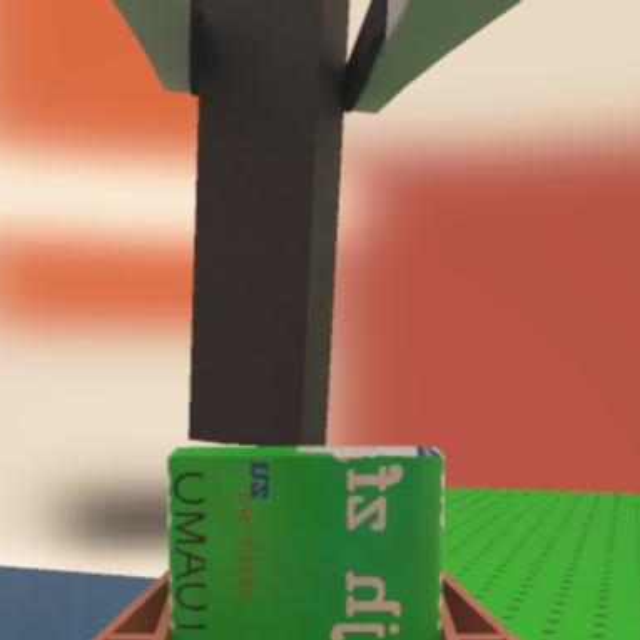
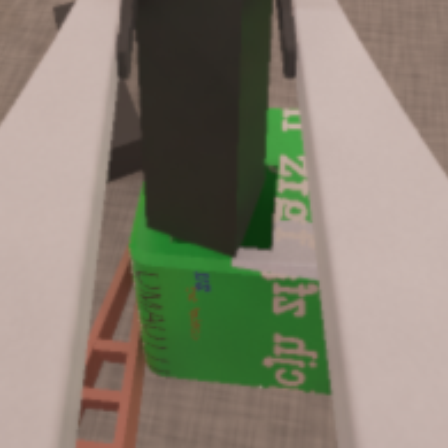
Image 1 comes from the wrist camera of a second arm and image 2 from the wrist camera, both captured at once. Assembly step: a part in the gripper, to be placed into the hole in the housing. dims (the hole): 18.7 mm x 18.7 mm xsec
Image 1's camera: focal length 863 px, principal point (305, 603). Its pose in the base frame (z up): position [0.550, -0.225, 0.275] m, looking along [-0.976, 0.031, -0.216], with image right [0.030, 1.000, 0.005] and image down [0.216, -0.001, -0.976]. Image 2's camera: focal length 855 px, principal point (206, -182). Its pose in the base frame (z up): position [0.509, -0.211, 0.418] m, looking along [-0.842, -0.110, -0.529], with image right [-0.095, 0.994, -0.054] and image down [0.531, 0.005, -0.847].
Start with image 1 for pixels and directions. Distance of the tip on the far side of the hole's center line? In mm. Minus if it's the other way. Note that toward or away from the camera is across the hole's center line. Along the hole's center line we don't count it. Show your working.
Image 1: tip at (260, 444), hole at (283, 449)
Image 2: tip at (206, 203), hole at (226, 202)
Let g be the gap along the axis, d the offset away from image 1's camera, and s the offset to the right in image 1
s ≈ -3.7 mm
In image 1 it looks 0.7 mm out along the axis: 1.0 g - 0.03 d = 0.7
In image 2 it looks 0.0 mm out along the axis: 0.61 g + 0.78 d - 0.1 s = 0.0
Solving: g = 0.7 mm, d = -1.0 mm
Final answer: -1.0
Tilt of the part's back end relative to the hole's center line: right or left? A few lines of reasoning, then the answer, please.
Tip at (260, 444)
50 mm back along its center line: (274, 105)
If it were straight, that would be at (257, 105)
The difference has a component of 17.1 px right
At about 6.68 px/mm, that's 17.1 / 6.68 = 2.6 mm
Its back end leans asin(2.6 / 50) = 3° that way, so its tip points left
Final answer: Right
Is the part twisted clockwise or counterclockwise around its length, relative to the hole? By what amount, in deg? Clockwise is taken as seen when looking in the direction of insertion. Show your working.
Across its tip, its midline runs from (207, 442) to (314, 447)
Matched to the hole, that would run from (204, 441) to (315, 447)
So it's rolled about 13° clockwise
Final answer: Clockwise, 13 deg
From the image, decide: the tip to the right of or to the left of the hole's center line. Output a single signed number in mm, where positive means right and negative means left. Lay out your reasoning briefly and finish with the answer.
Tip at (260, 444), hole at (283, 449)
Gap along the axis ≈ 0.7 mm
Pushed straight in, it lands at (260, 449)
Its miss has a component of 23.0 px left
Scale that way ≈ 6.28 px/mm
Offset = 23.0 / 6.28 = 3.7 mm
Final answer: -3.7
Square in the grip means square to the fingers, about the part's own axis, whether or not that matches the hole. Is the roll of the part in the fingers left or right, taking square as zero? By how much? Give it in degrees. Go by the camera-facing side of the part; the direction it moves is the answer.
Left, 21 deg
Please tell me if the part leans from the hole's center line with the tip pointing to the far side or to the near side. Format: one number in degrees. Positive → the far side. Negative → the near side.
0
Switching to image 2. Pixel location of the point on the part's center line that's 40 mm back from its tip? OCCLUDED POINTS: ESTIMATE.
(206, 45)
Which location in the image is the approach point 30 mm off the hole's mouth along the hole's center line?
(219, 86)
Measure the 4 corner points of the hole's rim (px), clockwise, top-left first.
(185, 158), (278, 165), (272, 251), (170, 242)
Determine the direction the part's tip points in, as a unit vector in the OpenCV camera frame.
[0.00, 0.88, 0.48]
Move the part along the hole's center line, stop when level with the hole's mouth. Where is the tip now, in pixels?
(207, 205)
